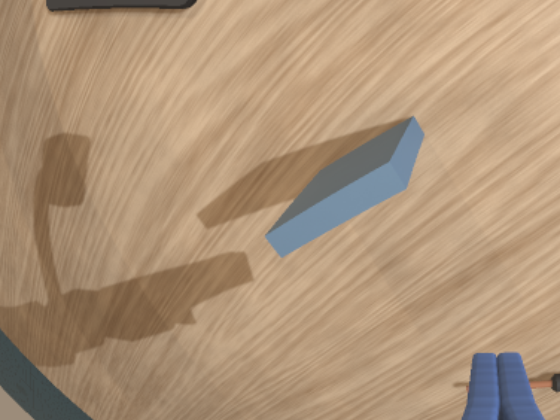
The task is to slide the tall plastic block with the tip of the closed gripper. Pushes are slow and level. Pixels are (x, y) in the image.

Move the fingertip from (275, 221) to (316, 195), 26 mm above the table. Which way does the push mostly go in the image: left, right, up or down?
right

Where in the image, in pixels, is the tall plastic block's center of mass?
(353, 177)

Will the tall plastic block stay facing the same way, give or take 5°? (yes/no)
yes
